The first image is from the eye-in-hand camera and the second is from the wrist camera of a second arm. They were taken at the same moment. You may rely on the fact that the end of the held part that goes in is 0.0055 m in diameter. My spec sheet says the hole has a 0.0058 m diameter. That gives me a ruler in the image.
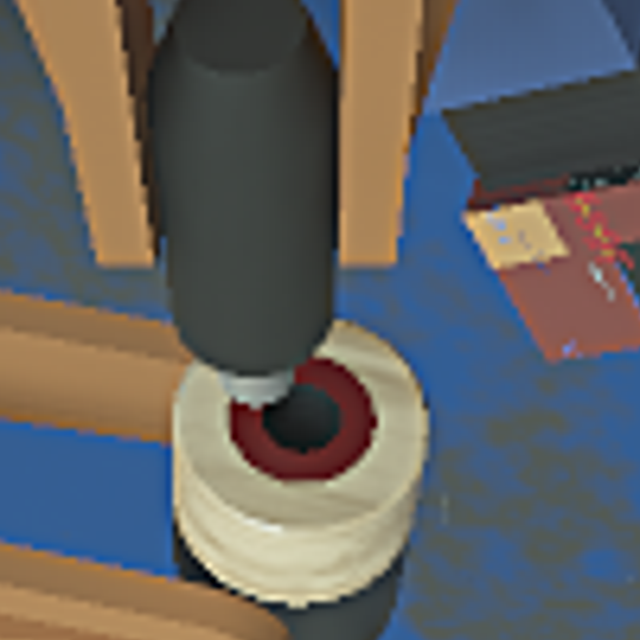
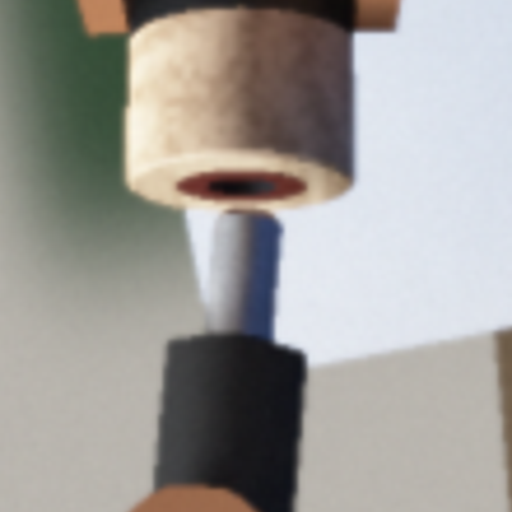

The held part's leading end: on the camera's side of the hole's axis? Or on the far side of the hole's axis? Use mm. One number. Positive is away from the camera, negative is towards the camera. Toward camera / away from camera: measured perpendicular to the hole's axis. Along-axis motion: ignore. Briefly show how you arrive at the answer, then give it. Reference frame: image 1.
Image 1: tip at (256, 375), hole at (301, 418)
Image 2: tip at (249, 213), hole at (241, 186)
Let g be the gap along the axis, d the offset away from image 1's camera, and s the offset to the right in image 1
s ≈ -3.4 mm
In image 1 it looks 2.7 mm out along the axis: 0.48 g + 0.88 d + 0.02 s = 2.7
In image 2 it looks 2.1 mm out along the axis: 0.97 g - 0.06 d + 0.24 s = 2.1
Solving: g = 3.1 mm, d = 1.5 mm
Answer: 1.5
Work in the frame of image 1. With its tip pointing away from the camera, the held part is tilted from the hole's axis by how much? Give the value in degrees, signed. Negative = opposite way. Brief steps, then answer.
If it were straight, the held part would be seen about 30° from end-on
It's seen about 26° from end-on
Its back end leans 30 - 26 = 4° towards the camera, so its tip points away from the camera
Answer: 4
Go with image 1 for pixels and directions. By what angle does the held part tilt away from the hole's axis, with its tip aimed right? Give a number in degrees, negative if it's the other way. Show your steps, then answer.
Tip at (256, 375)
30 mm back along its center line: (246, 156)
If it were straight, that would be at (271, 127)
The difference has a component of 22.3 px left
At about 16.92 px/mm, that's 22.3 / 16.92 = 1.3 mm
Its back end leans asin(1.3 / 30) = 2° that way, so its tip points right
Answer: 2
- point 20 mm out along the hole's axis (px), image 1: (316, 269)
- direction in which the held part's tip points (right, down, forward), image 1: [0.00, 0.25, 0.97]
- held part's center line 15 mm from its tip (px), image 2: (232, 401)
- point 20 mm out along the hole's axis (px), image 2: (239, 431)
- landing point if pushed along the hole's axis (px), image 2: (249, 174)
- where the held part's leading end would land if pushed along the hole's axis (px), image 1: (255, 397)
